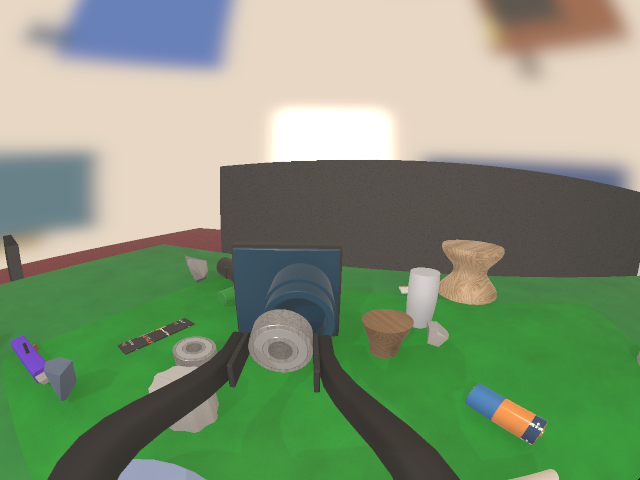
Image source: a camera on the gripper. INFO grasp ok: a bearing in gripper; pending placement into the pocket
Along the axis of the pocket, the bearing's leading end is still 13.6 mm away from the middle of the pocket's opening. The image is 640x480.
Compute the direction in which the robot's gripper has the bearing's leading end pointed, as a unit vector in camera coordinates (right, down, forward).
[-0.02, -0.25, 0.97]
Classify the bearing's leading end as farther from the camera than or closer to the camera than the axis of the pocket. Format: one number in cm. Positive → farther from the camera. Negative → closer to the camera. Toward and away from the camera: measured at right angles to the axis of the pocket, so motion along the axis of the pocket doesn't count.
-0.07
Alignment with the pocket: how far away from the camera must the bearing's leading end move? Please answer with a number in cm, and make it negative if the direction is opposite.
0.07
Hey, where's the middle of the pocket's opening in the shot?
(298, 324)
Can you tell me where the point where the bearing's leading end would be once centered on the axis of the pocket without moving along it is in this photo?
(297, 337)
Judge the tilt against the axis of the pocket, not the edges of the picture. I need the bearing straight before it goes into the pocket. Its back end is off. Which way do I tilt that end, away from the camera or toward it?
Toward the camera.
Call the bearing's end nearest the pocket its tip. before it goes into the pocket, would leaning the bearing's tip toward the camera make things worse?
yes
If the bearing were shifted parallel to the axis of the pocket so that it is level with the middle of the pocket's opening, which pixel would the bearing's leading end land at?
(285, 321)
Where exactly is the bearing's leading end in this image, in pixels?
(282, 334)
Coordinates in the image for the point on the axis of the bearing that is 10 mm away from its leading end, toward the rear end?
(280, 346)
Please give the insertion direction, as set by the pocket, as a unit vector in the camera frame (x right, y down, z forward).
[-0.02, -0.14, 0.99]
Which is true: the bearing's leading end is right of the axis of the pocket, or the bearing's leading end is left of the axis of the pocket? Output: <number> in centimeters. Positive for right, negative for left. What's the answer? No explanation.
-0.76
